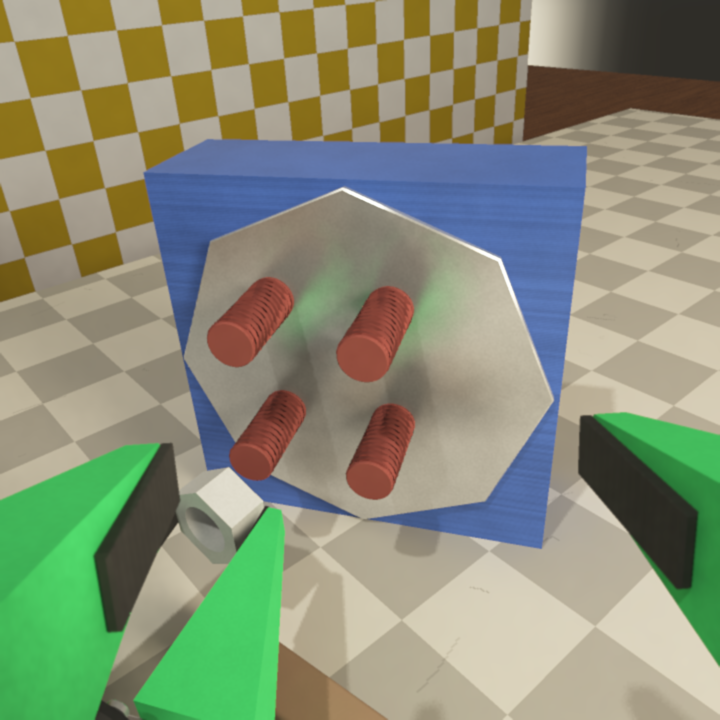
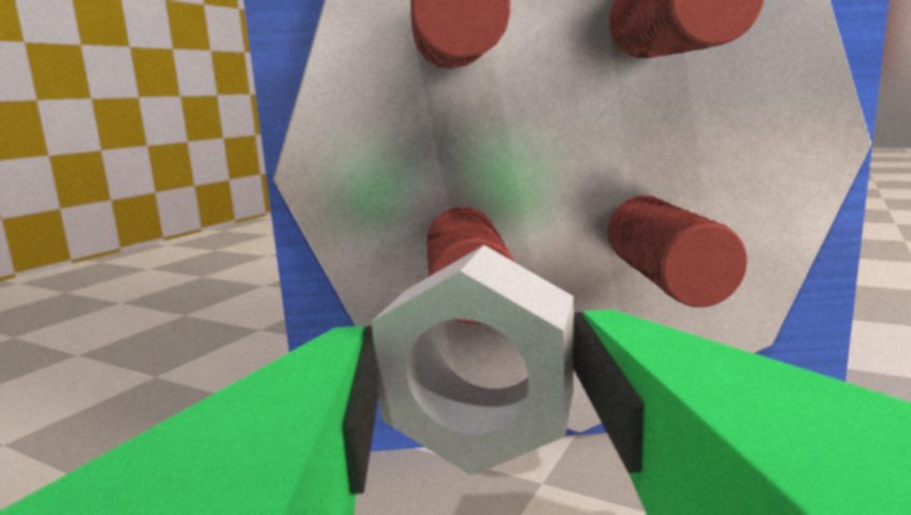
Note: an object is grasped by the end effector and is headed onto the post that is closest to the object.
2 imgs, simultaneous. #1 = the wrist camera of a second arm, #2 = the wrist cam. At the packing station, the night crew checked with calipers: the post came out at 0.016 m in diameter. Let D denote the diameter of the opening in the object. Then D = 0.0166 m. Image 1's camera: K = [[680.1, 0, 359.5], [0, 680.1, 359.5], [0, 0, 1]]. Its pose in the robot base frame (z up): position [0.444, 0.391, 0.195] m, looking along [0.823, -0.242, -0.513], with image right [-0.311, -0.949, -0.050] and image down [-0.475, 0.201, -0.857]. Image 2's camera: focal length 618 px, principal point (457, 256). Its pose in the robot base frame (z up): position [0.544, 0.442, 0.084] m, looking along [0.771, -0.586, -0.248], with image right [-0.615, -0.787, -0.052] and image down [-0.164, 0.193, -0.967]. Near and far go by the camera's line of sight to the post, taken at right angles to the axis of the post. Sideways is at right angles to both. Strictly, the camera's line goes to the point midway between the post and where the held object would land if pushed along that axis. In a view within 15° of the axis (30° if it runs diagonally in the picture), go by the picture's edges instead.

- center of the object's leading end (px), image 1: (236, 503)
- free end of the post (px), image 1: (250, 463)
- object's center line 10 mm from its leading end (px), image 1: (213, 522)
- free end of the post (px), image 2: (474, 282)
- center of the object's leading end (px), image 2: (488, 338)
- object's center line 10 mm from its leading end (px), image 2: (472, 366)
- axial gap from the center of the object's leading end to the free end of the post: 13.7 mm
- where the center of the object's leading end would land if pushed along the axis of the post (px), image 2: (479, 309)
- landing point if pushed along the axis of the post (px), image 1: (253, 475)
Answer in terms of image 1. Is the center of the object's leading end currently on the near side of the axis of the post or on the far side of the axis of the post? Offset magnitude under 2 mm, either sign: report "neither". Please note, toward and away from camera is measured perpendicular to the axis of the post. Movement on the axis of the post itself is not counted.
far side
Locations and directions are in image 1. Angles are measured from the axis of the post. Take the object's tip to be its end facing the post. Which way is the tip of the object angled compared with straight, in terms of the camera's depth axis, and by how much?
Toward the camera, 10.6°
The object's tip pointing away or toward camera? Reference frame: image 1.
toward
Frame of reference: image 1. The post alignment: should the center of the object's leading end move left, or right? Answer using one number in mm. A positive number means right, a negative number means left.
-3.2
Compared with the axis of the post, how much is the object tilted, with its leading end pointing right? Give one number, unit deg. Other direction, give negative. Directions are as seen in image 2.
18.5
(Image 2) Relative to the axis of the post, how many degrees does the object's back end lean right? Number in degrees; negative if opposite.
-18.5
